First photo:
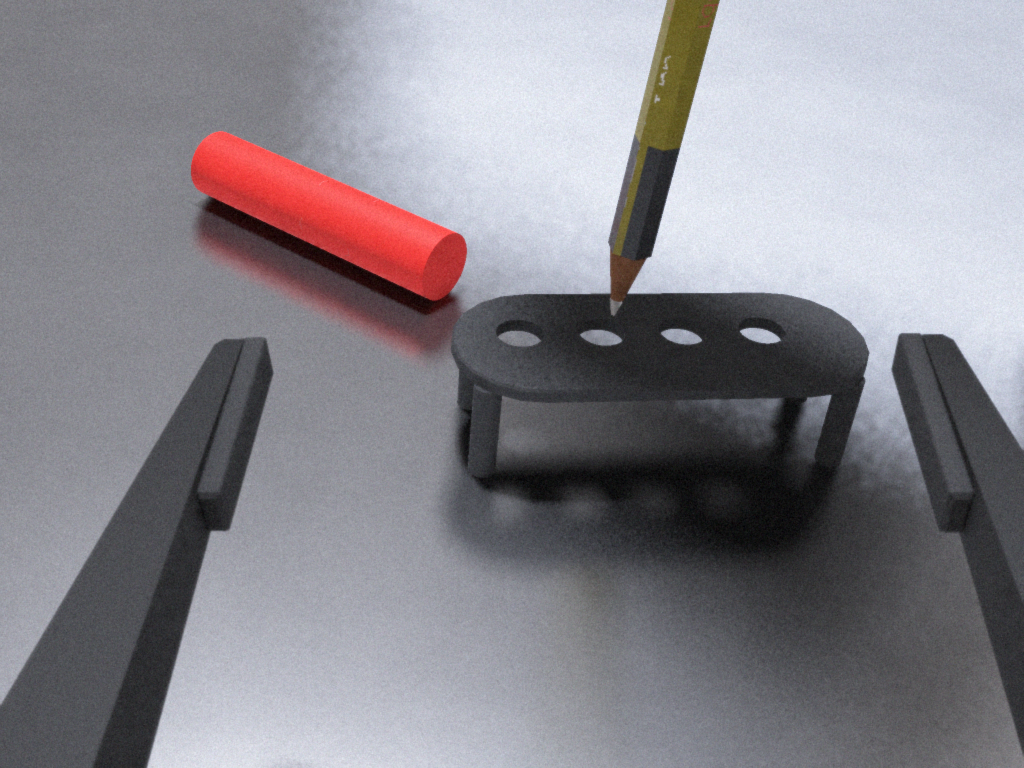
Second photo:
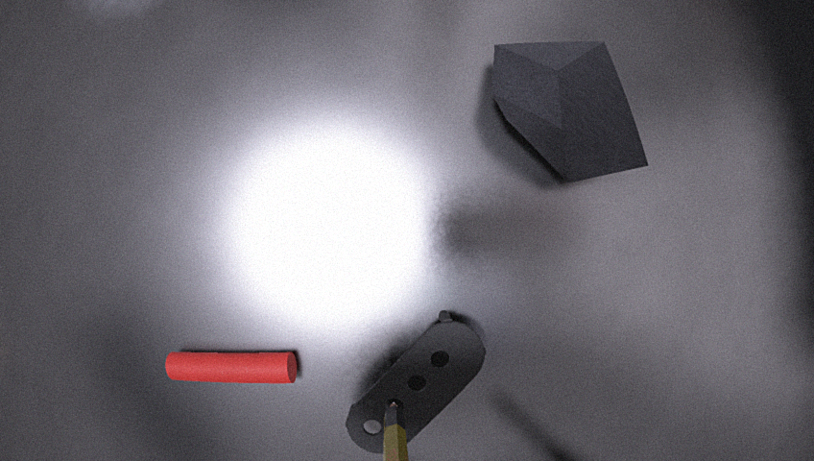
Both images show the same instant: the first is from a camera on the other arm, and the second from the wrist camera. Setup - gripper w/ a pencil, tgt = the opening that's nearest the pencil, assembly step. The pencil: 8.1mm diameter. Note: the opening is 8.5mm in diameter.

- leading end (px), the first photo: (613, 314)
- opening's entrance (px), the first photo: (602, 332)
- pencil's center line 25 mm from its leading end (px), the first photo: (645, 188)
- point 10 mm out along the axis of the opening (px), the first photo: (608, 284)
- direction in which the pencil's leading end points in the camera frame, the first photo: [-0.17, 0.82, 0.54]
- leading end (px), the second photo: (393, 403)
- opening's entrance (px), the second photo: (394, 406)
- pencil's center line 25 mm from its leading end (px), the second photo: (394, 424)
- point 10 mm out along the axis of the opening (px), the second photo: (393, 416)
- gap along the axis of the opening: 3 mm
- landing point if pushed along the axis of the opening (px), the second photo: (393, 401)
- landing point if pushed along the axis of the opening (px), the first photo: (611, 325)

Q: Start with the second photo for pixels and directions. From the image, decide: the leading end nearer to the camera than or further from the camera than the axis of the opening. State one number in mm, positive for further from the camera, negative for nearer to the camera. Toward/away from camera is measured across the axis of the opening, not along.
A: -3

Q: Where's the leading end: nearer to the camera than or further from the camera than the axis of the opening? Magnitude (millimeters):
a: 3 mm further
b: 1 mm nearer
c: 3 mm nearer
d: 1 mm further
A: c

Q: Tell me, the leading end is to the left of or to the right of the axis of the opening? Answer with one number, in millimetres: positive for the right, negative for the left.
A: 0

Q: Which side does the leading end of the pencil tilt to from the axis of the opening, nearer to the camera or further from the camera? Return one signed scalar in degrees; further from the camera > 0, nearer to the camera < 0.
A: +6

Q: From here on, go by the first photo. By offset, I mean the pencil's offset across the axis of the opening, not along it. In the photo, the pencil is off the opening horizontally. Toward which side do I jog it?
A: The left side

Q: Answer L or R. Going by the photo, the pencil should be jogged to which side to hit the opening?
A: L
